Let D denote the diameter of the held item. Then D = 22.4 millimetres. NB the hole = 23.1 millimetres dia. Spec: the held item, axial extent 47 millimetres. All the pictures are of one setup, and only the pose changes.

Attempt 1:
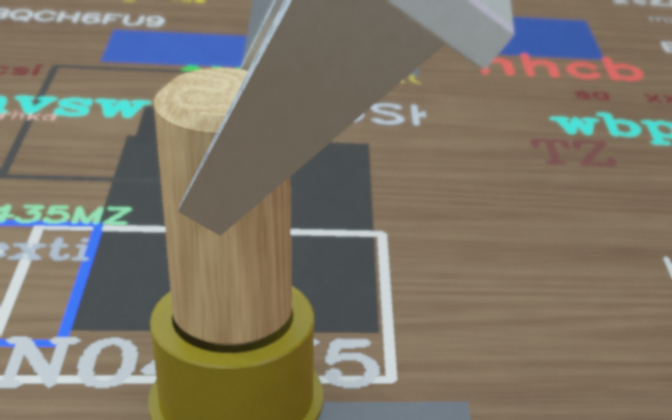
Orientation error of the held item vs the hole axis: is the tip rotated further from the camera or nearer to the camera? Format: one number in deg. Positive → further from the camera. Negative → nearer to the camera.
0
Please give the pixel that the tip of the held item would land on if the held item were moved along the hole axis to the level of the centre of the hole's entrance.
[233, 316]
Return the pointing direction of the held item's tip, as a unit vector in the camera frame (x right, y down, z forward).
[-0.10, 0.81, 0.58]
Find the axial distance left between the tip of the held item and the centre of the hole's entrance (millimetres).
0 mm

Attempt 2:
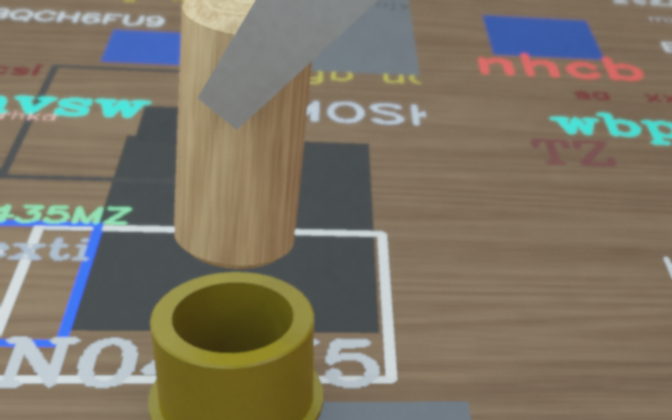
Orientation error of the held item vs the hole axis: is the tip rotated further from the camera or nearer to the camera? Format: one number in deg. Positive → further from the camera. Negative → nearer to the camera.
-3
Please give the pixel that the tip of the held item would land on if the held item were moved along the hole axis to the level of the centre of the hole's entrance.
[236, 296]
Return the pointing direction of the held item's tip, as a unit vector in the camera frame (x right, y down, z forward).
[-0.18, 0.84, 0.52]
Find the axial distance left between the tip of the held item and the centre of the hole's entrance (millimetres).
12 mm

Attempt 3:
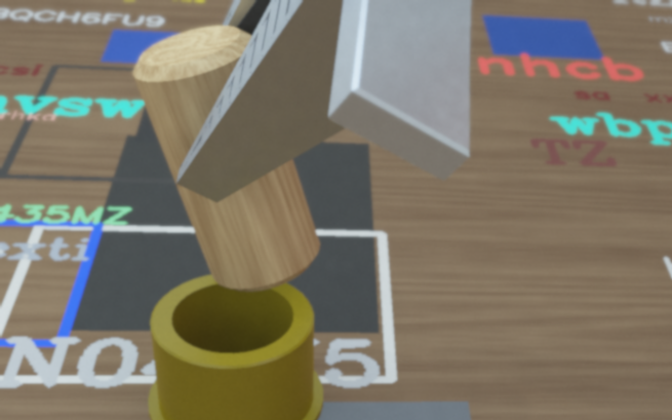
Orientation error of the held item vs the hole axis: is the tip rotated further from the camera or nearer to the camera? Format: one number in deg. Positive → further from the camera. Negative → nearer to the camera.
-6
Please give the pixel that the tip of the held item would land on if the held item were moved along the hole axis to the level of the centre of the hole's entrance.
[269, 277]
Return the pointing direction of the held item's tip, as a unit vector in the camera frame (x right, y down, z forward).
[0.19, 0.82, 0.54]
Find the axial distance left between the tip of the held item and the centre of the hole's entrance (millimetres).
3 mm

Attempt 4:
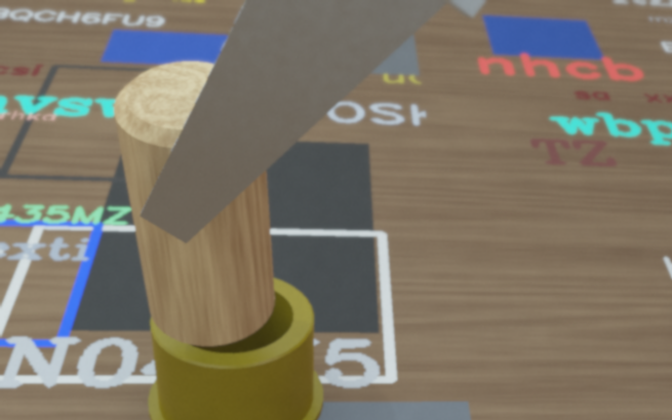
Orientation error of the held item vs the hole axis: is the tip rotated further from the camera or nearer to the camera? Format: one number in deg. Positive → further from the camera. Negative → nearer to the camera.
+9
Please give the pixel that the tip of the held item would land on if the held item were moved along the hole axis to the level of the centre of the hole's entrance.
[215, 336]
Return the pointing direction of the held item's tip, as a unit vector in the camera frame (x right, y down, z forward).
[-0.09, 0.71, 0.70]
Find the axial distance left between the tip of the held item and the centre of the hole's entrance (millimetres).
6 mm

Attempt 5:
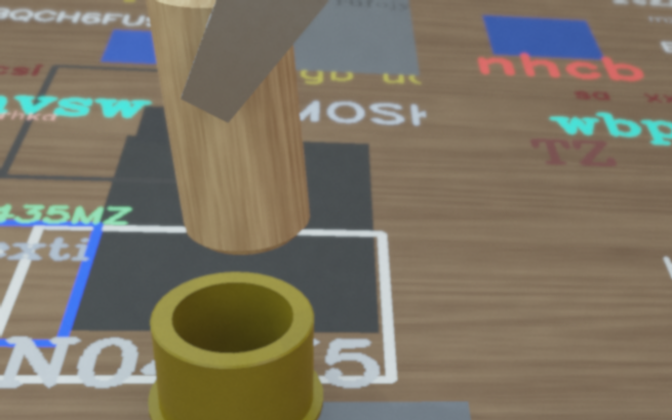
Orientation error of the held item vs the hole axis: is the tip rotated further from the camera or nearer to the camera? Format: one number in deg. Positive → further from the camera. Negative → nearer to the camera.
-2
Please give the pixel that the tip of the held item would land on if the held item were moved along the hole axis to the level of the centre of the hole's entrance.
[252, 317]
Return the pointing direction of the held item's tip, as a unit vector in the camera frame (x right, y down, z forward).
[-0.02, 0.82, 0.57]
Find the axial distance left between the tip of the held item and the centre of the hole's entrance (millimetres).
21 mm

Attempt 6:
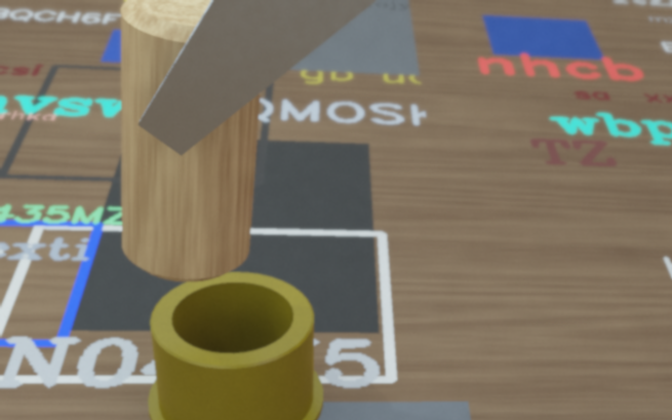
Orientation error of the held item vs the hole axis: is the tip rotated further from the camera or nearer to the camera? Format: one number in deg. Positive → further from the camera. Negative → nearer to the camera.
-1
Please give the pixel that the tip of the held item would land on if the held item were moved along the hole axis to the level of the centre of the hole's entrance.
[191, 321]
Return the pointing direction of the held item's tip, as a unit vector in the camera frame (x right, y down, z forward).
[-0.18, 0.81, 0.55]
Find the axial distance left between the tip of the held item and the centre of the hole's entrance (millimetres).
16 mm

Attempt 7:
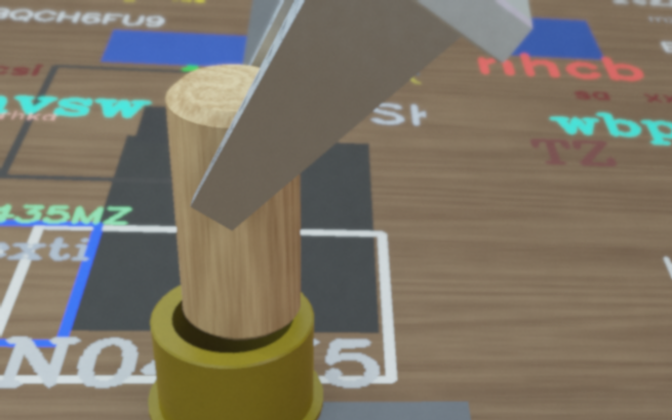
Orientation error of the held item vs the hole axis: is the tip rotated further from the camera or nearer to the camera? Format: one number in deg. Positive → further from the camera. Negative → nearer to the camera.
0
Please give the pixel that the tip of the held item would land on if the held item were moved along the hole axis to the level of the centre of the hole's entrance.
[242, 311]
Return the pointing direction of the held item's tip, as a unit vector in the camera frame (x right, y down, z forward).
[-0.10, 0.81, 0.58]
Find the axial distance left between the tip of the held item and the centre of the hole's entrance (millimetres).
0 mm

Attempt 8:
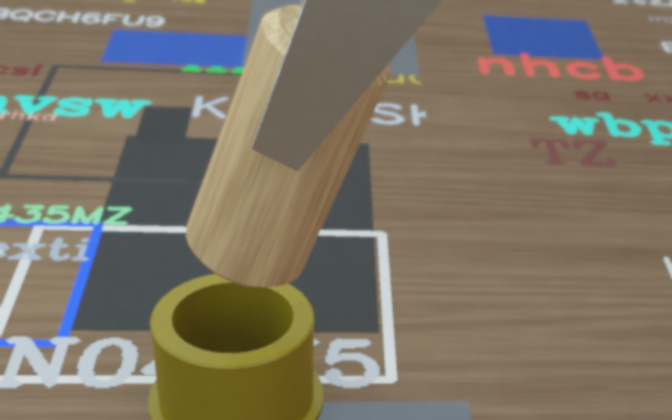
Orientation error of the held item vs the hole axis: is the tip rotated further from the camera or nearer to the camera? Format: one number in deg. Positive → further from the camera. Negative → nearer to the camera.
+5
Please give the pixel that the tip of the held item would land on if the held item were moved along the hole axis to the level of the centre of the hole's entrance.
[245, 316]
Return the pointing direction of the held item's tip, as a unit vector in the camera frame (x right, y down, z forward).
[-0.43, 0.73, 0.53]
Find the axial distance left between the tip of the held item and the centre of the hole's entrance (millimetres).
15 mm
